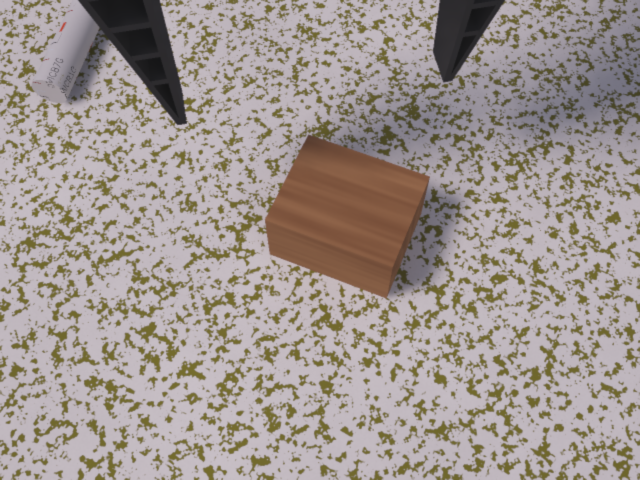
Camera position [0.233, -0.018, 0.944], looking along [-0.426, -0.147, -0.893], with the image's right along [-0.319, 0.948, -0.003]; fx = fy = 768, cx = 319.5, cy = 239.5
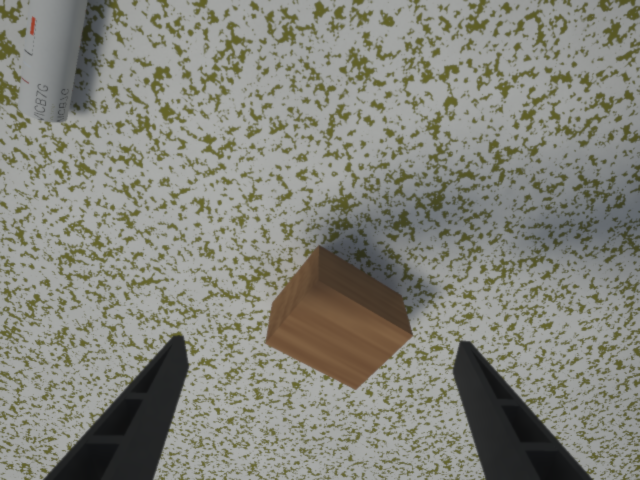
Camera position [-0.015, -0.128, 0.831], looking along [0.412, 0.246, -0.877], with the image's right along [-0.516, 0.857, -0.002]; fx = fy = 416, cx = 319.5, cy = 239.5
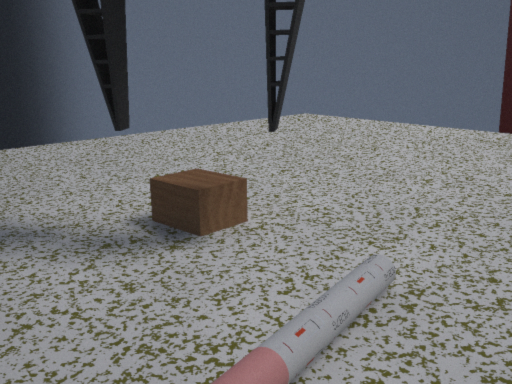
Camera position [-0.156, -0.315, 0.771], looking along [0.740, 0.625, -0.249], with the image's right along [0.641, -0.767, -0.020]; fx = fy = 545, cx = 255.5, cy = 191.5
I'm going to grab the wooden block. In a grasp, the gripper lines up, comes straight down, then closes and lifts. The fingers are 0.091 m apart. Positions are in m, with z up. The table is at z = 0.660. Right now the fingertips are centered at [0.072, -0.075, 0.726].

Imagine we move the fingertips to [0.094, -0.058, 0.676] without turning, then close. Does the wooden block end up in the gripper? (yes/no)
yes

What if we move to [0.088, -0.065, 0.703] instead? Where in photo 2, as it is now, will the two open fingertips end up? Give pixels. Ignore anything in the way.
[212, 346] and [435, 350]

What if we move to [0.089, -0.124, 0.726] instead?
[25, 326] and [306, 331]

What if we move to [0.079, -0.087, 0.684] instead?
[182, 281] and [396, 285]

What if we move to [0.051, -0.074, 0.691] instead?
[234, 254] and [466, 258]

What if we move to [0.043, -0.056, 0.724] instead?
[279, 312] and [558, 317]

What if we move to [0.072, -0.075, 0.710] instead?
[198, 320] and [443, 325]
